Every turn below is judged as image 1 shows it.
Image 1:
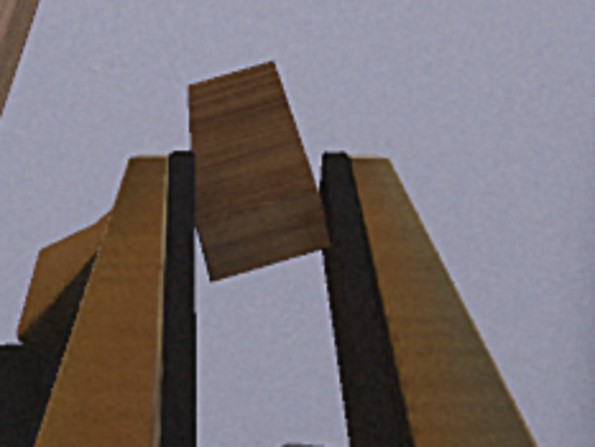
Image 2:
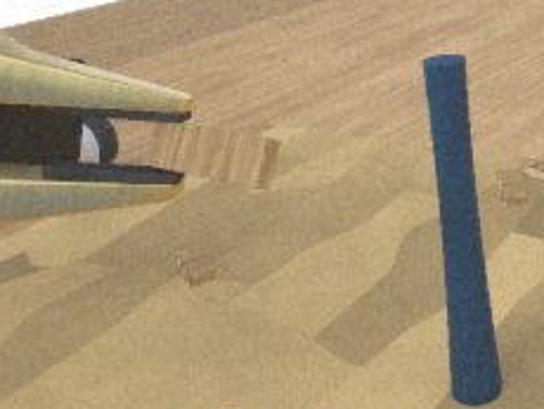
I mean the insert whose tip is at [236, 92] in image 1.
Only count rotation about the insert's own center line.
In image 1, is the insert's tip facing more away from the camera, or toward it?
Away

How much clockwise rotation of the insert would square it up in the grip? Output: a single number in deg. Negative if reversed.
16
